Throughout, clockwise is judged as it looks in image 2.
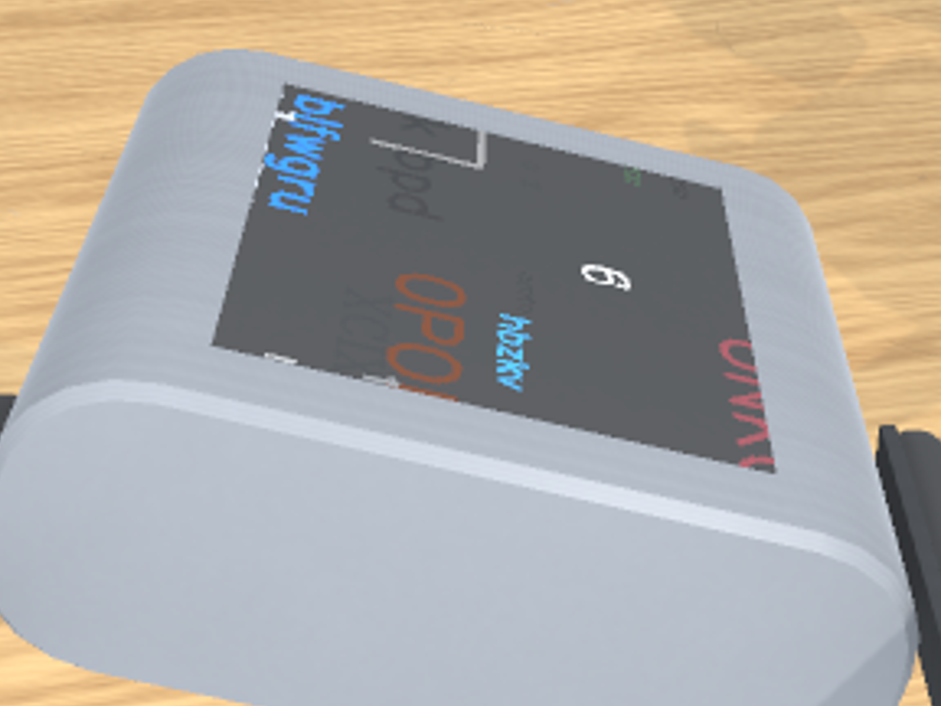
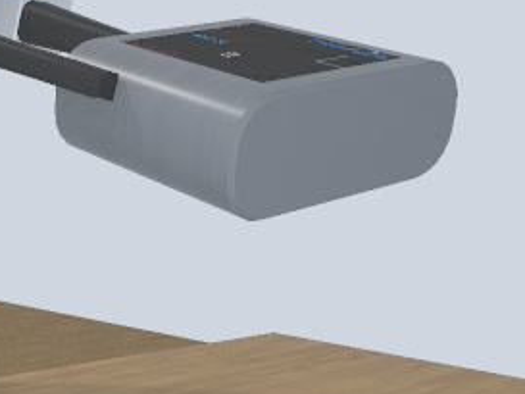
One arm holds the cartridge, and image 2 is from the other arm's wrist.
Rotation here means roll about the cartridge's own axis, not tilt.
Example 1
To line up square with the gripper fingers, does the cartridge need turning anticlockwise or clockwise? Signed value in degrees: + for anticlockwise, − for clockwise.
-12.5

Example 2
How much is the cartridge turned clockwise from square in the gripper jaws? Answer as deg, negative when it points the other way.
-12.5
